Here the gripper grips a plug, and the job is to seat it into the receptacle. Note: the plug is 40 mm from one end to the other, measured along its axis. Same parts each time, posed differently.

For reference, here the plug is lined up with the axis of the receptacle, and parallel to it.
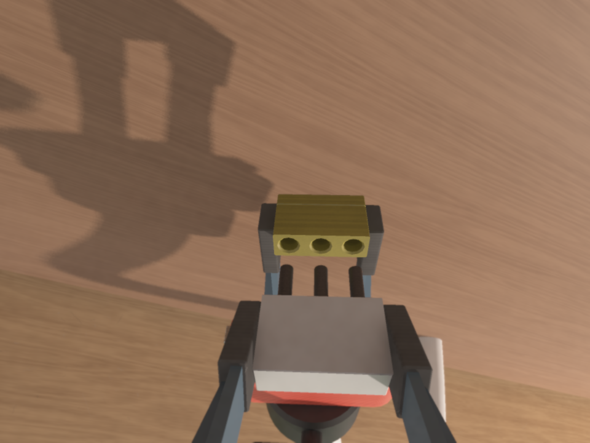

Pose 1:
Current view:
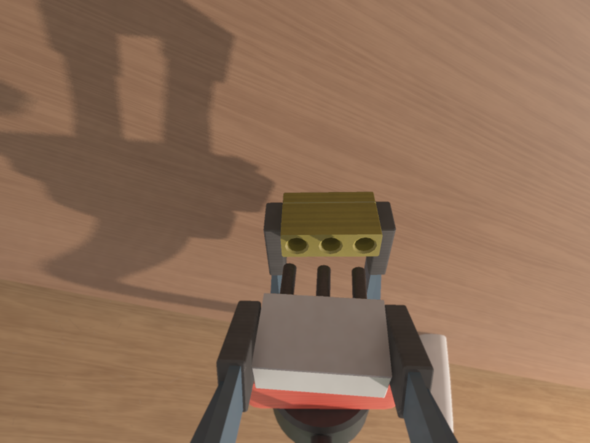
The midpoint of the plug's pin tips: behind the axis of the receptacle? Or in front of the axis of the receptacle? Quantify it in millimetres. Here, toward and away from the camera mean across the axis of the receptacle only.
behind, 5 mm

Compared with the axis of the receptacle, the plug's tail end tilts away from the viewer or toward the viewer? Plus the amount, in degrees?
0.0°

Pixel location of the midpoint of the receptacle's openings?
(330, 245)

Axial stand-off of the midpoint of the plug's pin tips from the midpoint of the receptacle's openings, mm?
7 mm

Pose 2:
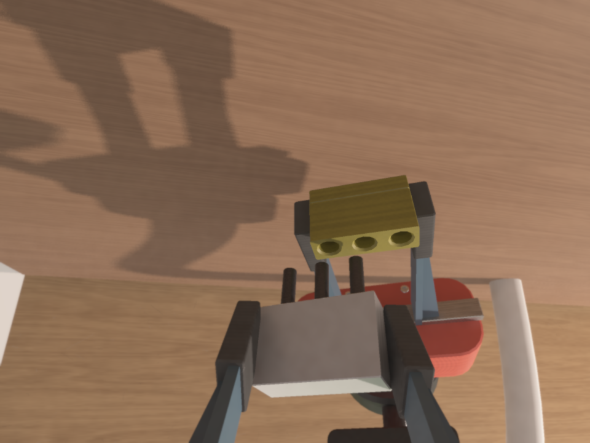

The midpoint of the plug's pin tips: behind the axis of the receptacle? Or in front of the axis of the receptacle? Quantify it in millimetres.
behind, 6 mm

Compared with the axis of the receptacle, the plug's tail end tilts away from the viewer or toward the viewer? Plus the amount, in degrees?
away, 0.5°

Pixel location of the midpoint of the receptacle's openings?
(364, 244)

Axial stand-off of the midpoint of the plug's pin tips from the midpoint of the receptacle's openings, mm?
3 mm

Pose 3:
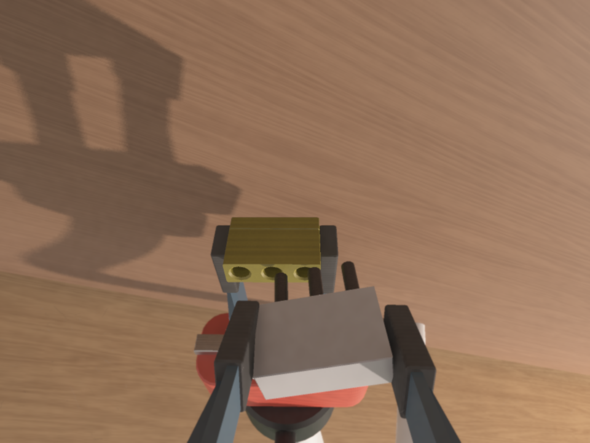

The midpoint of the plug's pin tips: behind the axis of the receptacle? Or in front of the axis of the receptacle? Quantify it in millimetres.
in front, 5 mm

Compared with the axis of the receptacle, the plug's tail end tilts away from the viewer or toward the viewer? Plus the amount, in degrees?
toward, 7.5°

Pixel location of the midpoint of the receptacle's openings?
(272, 273)

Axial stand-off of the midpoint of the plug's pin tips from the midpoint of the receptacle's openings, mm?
2 mm

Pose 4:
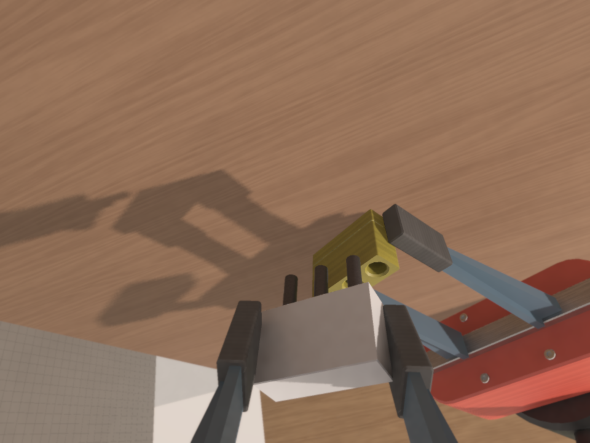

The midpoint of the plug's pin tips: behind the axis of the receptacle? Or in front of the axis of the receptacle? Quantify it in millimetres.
in front, 10 mm

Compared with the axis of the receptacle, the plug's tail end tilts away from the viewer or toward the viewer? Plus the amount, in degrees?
0.0°

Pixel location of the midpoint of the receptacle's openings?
(353, 285)

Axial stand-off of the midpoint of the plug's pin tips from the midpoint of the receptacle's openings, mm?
0 mm

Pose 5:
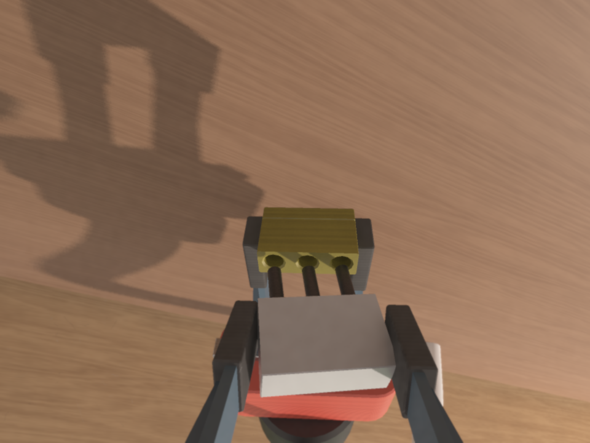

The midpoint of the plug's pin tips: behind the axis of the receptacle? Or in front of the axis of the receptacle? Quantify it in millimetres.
behind, 1 mm

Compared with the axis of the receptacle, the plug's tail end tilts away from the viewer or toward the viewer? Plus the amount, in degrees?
toward, 0.8°

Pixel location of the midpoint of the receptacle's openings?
(307, 263)

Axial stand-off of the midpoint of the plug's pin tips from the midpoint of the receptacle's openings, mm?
2 mm
